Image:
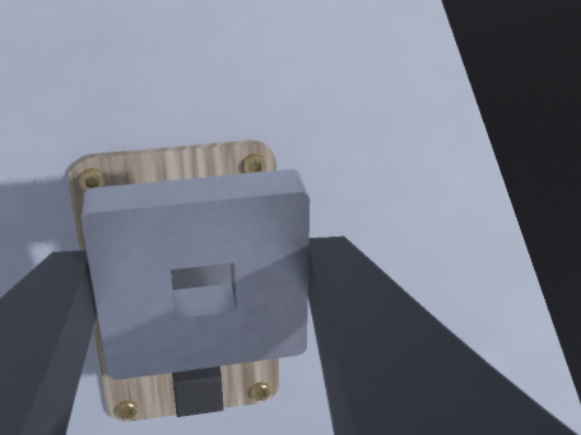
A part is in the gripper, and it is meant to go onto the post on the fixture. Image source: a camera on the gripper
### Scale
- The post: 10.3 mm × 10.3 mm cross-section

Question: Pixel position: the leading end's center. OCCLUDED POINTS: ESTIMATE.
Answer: (200, 263)

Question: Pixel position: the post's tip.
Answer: (199, 399)

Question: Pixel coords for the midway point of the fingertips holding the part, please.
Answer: (202, 269)

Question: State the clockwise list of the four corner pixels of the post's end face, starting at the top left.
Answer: (176, 386), (219, 380), (221, 411), (179, 417)

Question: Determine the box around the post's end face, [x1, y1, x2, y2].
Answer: [176, 380, 221, 417]

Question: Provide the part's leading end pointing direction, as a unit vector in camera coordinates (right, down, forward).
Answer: [-0.18, -0.51, 0.84]

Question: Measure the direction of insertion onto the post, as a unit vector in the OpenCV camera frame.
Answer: [-0.18, -0.49, 0.86]

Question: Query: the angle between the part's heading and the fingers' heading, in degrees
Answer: 10

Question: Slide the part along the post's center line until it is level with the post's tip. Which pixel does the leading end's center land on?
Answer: (198, 248)

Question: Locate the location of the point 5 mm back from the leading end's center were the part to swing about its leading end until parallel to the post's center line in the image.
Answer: (202, 279)

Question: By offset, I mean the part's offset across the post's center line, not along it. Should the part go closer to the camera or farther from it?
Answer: Farther

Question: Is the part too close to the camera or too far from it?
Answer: Too close

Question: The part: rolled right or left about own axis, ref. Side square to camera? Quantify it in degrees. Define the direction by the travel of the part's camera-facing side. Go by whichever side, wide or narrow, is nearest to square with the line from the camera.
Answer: 3 degrees right

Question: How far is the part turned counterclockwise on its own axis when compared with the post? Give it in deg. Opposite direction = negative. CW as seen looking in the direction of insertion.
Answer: 0

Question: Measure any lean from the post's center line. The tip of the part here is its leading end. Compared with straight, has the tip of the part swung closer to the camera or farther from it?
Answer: closer
